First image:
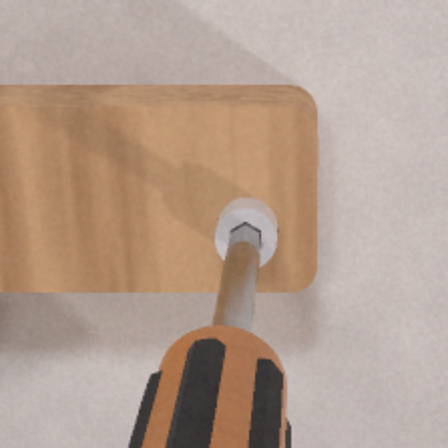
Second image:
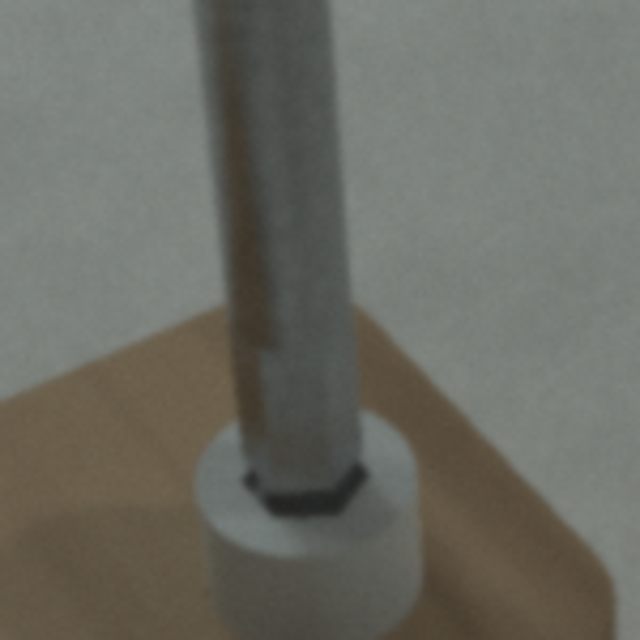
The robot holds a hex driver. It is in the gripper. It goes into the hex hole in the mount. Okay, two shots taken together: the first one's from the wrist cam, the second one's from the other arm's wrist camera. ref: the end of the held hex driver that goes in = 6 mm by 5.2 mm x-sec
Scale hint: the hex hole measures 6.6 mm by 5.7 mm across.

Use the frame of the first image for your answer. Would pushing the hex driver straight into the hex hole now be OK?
Yes. It's lined up and straight, so push it straight in.
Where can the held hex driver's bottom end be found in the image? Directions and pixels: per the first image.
(245, 241)
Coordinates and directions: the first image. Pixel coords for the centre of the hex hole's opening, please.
(245, 239)
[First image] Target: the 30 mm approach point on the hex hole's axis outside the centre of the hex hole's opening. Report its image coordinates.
(236, 295)
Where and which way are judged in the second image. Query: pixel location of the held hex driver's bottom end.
(303, 460)
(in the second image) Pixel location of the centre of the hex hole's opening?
(305, 477)
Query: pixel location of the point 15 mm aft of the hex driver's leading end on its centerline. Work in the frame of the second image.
(282, 228)
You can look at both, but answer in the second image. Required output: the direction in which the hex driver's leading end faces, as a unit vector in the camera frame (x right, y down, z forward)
[0.02, 0.67, 0.75]
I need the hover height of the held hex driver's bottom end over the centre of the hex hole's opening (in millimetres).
1.2
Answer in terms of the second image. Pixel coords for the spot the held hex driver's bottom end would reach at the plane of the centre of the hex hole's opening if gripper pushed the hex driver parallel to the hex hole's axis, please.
(304, 476)
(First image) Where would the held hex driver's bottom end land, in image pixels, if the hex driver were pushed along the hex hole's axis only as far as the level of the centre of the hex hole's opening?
(245, 239)
